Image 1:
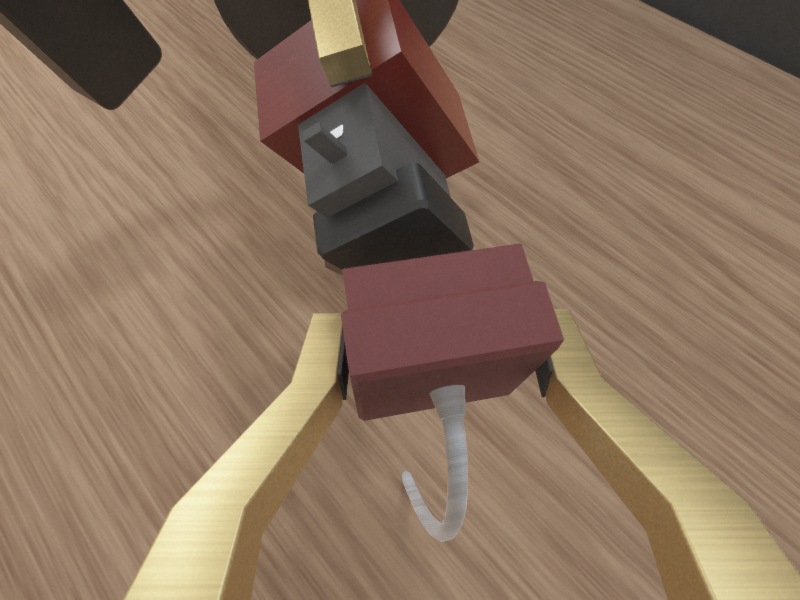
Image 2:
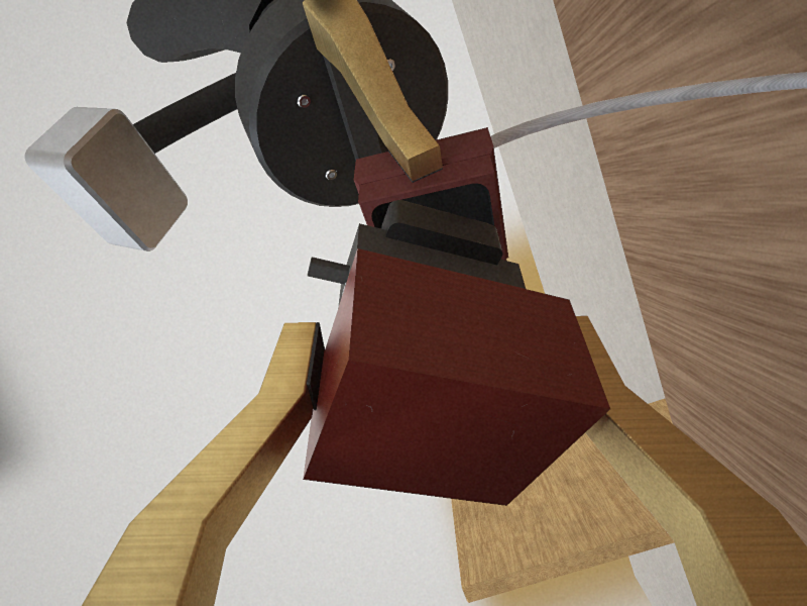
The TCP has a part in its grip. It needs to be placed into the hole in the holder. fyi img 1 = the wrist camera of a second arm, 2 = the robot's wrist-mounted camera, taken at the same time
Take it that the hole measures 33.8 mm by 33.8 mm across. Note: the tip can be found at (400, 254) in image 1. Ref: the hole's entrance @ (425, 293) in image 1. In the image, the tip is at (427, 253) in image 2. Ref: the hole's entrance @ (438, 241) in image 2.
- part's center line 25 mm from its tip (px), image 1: (383, 172)
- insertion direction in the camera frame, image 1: [0.18, 0.90, -0.39]
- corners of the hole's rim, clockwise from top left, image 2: (367, 207), (487, 179), (501, 272), (398, 292)
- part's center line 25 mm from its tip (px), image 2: (432, 317)
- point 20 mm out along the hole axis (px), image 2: (443, 286)
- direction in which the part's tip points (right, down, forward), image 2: [-0.02, -0.70, 0.72]
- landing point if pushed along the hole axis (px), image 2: (425, 231)
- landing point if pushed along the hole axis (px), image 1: (407, 291)
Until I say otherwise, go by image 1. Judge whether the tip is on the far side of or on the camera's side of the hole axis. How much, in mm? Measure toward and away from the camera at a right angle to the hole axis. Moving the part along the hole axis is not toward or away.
4 mm to the camera's side
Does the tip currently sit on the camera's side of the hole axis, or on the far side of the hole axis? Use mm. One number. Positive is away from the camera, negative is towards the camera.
-4
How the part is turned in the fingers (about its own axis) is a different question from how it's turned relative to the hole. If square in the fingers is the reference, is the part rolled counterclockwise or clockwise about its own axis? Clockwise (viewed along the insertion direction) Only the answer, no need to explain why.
clockwise
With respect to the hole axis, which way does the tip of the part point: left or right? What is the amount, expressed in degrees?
0°
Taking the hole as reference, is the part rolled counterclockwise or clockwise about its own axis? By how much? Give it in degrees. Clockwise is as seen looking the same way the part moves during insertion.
32° clockwise
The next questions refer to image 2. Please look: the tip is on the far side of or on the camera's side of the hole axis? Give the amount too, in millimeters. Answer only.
4 mm to the camera's side
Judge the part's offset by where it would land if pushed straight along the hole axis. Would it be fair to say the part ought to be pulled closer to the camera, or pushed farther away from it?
pushed
